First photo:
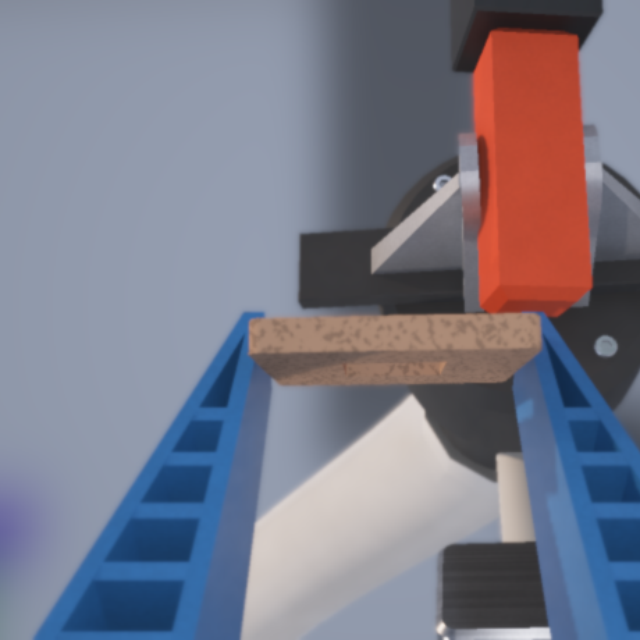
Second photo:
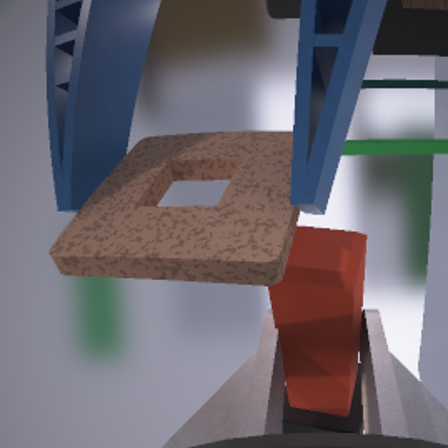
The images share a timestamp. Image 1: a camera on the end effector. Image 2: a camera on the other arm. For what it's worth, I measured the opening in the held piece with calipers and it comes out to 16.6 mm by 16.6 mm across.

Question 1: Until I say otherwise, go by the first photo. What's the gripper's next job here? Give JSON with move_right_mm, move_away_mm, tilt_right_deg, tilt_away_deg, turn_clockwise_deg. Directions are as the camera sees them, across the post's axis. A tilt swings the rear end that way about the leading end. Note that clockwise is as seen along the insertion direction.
{"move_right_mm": 24.5, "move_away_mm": 7.2, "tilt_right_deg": -1, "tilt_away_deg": -2, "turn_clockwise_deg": 6}
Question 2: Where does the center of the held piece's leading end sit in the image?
[392, 339]
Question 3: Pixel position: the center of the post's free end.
[533, 308]
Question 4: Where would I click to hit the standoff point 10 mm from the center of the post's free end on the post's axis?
[536, 364]
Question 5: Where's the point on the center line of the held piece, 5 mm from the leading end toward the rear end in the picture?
[393, 368]
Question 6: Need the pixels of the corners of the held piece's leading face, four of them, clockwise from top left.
[246, 317], [542, 312], [502, 355], [280, 359]
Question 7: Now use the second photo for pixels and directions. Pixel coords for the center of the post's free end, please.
[319, 246]
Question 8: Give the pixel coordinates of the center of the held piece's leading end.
[195, 202]
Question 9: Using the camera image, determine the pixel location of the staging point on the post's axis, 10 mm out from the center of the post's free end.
[317, 201]
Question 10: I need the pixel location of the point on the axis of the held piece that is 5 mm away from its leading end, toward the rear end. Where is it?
[189, 181]
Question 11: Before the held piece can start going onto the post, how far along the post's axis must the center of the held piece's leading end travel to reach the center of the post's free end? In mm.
7 mm
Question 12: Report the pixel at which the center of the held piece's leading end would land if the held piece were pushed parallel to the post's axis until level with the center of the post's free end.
[201, 228]
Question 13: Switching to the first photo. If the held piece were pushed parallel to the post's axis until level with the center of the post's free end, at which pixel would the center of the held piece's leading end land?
[392, 302]
